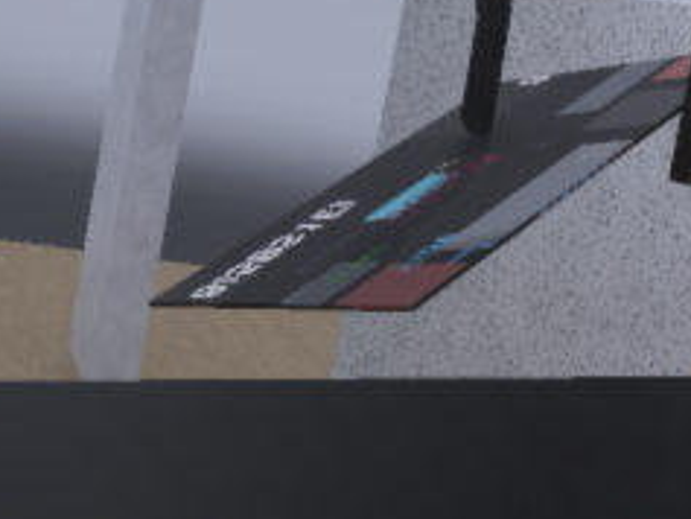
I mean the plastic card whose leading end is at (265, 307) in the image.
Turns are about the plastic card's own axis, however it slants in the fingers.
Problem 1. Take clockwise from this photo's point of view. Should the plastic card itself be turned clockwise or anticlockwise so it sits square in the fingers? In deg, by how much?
clockwise, 18°
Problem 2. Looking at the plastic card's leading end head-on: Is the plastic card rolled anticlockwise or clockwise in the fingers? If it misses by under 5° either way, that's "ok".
anticlockwise
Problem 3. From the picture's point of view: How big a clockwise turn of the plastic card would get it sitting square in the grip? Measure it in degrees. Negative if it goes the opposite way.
18
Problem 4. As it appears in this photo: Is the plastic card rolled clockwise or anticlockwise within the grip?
anticlockwise
